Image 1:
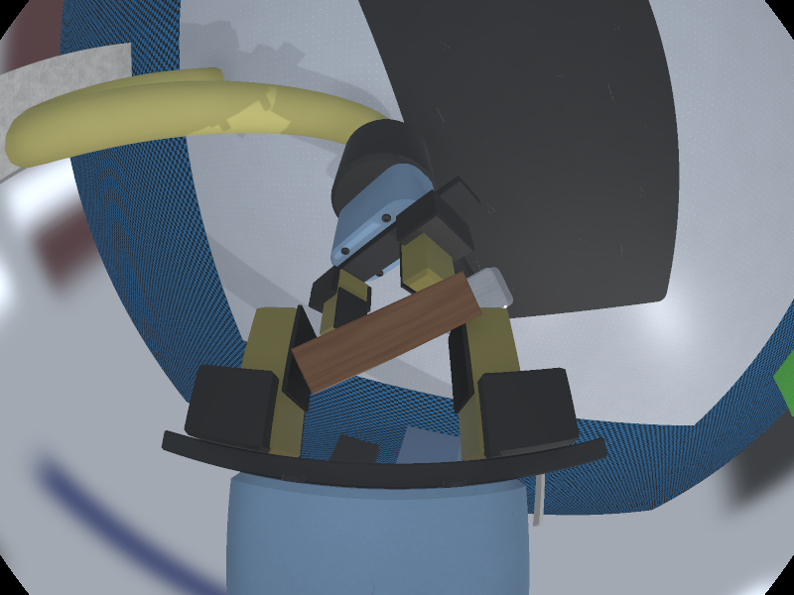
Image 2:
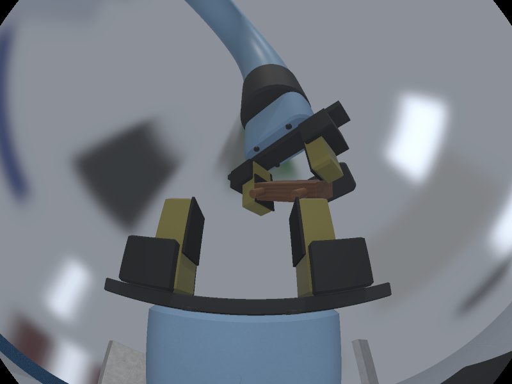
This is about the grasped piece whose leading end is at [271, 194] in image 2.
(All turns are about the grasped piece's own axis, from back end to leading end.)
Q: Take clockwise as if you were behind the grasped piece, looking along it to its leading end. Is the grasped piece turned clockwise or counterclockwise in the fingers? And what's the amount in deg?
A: counterclockwise, 25 degrees
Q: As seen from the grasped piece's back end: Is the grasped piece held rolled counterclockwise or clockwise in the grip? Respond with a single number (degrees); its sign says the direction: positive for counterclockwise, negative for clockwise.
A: +25
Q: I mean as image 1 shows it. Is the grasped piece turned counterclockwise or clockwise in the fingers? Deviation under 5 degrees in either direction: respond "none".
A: counterclockwise
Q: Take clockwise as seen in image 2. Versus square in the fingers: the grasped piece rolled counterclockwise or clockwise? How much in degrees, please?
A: clockwise, 25 degrees
